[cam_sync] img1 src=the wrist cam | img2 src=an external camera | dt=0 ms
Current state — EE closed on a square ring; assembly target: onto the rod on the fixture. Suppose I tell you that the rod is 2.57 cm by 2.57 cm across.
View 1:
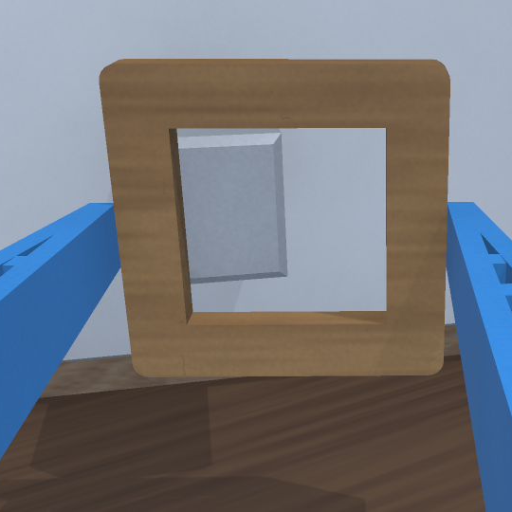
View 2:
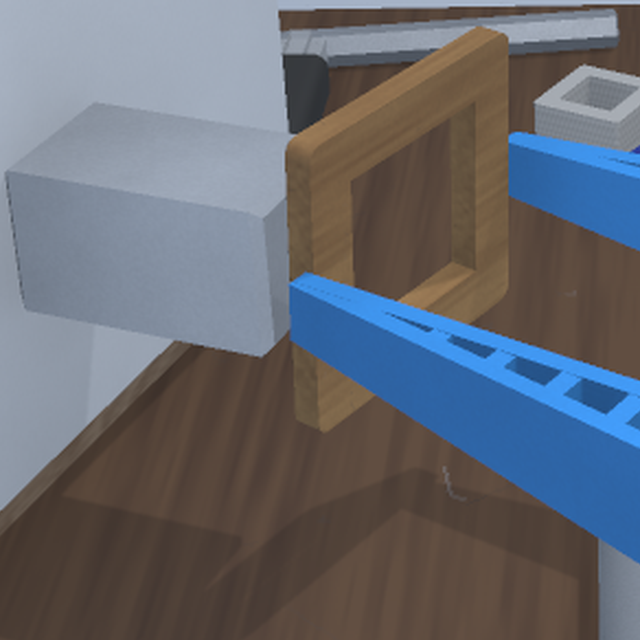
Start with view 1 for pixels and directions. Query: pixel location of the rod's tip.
(209, 213)

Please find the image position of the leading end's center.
(285, 220)

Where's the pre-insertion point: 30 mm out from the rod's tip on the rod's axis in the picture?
(215, 270)

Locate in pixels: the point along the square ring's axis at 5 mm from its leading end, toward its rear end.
(282, 230)

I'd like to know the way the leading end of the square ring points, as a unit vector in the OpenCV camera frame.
[-0.02, -0.36, 0.93]

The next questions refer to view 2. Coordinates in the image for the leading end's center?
(391, 218)

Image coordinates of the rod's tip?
(303, 248)

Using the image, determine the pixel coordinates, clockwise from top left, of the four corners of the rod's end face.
(263, 218), (330, 153), (340, 275), (274, 345)

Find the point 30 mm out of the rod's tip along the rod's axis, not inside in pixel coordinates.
(474, 278)

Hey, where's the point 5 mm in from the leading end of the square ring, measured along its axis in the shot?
(415, 227)

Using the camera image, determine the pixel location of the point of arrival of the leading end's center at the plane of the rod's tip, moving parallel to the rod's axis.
(336, 209)

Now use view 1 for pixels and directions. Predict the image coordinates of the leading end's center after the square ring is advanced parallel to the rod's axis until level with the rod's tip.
(279, 204)

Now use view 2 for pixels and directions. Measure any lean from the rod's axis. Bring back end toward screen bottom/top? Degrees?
Toward screen top, 9°

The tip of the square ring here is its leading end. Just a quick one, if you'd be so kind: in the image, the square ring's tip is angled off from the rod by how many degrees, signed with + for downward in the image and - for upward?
-9°

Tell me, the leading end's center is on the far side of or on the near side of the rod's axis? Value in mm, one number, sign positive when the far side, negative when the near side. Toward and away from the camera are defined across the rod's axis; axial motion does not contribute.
9.5

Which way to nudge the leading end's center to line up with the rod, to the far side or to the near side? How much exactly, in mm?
near side, 9.5 mm

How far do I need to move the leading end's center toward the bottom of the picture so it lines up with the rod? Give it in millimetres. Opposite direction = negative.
7.0

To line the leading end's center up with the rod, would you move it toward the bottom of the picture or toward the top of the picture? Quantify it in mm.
down, 7.0 mm

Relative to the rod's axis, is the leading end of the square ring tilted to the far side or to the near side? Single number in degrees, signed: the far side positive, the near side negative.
9

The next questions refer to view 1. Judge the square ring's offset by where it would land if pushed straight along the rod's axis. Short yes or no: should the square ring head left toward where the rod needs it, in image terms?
Yes

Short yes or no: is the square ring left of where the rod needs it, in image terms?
No
